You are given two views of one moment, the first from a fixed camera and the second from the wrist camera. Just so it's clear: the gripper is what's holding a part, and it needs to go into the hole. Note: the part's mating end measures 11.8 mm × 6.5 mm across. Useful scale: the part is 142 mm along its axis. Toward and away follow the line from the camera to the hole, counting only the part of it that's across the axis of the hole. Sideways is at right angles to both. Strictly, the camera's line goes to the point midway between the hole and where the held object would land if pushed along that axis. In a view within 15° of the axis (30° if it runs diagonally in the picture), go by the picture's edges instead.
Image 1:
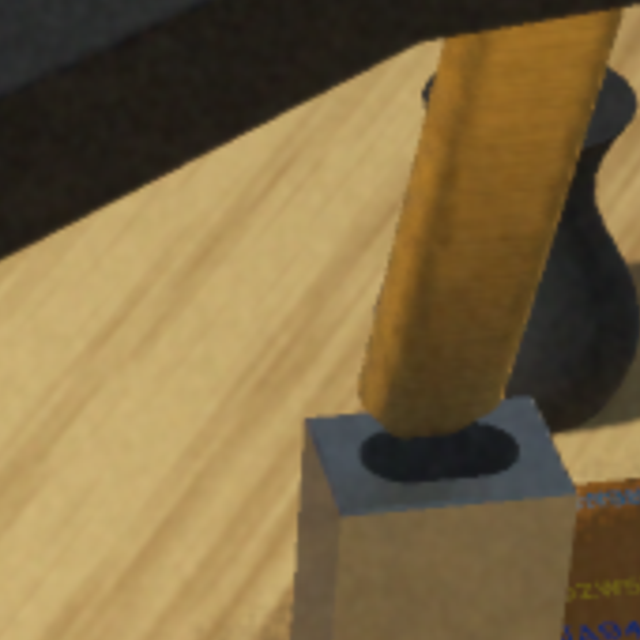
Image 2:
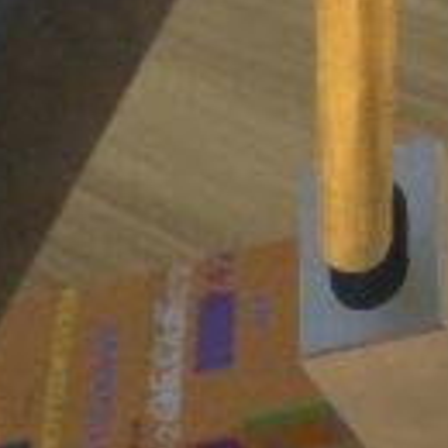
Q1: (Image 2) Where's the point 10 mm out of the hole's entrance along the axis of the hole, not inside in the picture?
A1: [328, 182]
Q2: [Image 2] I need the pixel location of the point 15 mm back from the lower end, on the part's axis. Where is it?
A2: [354, 135]
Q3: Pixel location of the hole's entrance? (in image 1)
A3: [439, 452]
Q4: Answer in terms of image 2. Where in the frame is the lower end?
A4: [353, 236]
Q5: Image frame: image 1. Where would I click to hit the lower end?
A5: [423, 416]
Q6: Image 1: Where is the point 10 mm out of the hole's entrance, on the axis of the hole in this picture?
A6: [448, 351]
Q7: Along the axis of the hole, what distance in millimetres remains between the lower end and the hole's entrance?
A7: 3.8 mm
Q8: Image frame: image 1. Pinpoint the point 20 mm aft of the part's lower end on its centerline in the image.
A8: [463, 272]
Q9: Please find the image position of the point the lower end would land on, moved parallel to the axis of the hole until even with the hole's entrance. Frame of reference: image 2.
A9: [368, 257]
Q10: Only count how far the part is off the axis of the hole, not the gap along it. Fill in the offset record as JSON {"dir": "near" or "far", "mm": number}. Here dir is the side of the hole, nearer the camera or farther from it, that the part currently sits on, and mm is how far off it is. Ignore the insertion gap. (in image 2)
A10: {"dir": "near", "mm": 1.3}
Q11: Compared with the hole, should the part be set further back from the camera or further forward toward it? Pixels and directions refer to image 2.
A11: Further back
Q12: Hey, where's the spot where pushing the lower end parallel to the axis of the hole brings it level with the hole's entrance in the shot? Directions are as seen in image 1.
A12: [419, 453]
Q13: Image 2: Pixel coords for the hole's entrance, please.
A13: [368, 241]
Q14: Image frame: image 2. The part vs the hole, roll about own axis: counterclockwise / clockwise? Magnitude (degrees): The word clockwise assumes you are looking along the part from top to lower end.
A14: 0.3° clockwise
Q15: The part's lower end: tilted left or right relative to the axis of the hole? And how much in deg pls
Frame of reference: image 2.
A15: 18.7° left
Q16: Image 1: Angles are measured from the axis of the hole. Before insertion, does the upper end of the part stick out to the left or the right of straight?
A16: right
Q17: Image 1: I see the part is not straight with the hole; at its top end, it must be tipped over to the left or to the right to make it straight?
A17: It must be tipped to the left.
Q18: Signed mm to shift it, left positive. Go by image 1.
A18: -1.5 mm
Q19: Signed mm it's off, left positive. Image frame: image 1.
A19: 1.5 mm
